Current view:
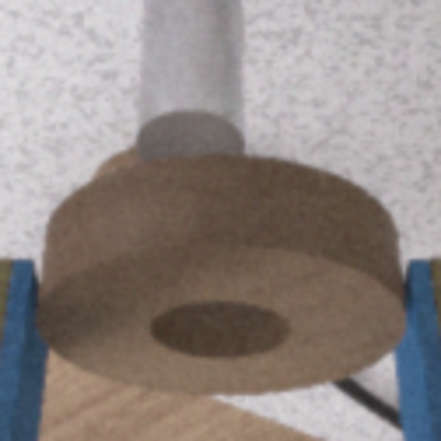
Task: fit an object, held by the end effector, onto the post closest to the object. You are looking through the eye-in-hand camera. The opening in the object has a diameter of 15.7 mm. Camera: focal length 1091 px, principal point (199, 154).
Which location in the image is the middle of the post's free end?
(190, 145)

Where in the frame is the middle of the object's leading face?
(220, 247)

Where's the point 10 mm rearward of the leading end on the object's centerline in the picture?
(220, 327)

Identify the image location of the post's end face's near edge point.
(189, 109)

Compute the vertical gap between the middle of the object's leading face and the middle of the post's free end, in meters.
0.011 m

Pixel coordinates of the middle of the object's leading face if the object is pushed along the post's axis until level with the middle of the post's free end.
(220, 170)

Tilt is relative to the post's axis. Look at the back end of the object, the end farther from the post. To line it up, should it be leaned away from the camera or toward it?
Toward it

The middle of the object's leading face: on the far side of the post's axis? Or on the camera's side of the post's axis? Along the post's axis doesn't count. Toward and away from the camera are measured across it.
Far side

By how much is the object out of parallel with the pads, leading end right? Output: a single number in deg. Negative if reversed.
0
